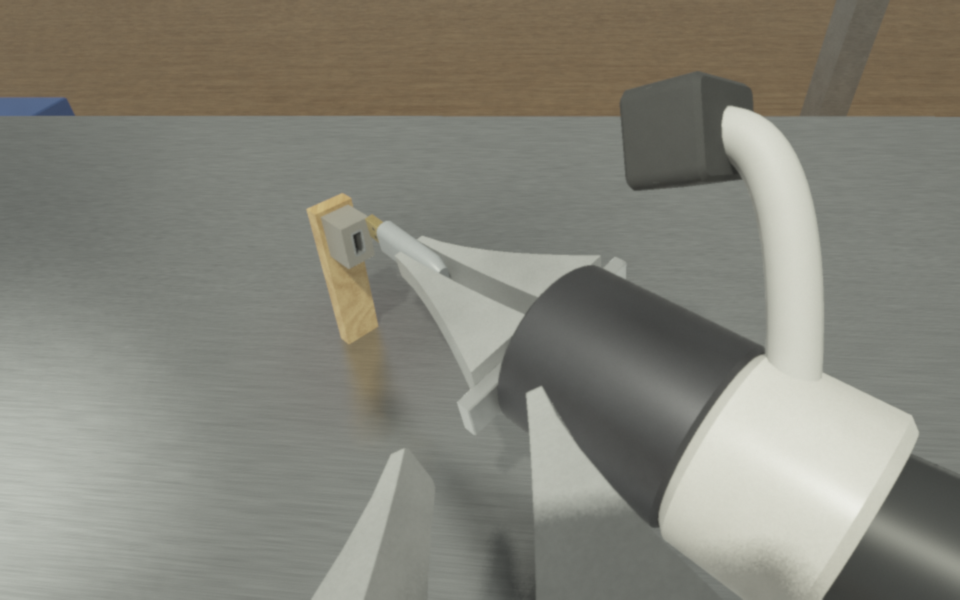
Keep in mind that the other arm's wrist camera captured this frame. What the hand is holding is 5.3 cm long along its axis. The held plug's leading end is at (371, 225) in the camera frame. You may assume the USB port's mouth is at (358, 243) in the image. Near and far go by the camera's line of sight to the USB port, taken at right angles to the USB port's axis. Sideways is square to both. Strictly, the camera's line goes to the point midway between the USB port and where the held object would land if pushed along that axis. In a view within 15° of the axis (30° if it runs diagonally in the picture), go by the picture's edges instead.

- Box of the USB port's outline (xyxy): [352, 230, 364, 255]
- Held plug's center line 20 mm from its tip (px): (396, 244)
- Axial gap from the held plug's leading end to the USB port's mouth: 13.5 mm
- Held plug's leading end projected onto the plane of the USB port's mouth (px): (355, 215)
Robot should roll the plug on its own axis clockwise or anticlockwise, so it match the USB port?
clockwise
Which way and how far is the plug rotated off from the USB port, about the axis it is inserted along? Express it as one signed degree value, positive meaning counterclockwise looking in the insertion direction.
+9°
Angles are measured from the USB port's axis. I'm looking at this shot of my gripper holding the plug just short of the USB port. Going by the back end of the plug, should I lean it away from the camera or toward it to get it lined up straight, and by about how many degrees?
Toward the camera, 5°
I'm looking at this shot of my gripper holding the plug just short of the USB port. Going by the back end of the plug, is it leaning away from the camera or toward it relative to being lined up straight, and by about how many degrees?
Away from the camera, 5°
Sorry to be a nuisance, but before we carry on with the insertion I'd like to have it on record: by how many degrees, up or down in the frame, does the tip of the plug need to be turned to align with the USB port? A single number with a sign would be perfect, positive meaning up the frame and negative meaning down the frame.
-4°
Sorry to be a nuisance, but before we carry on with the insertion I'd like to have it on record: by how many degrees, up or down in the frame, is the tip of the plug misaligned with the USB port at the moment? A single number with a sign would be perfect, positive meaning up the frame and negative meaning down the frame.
+4°
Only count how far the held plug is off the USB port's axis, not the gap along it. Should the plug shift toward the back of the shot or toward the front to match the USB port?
Toward the back
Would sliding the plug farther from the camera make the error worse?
No
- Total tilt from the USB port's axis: 6°
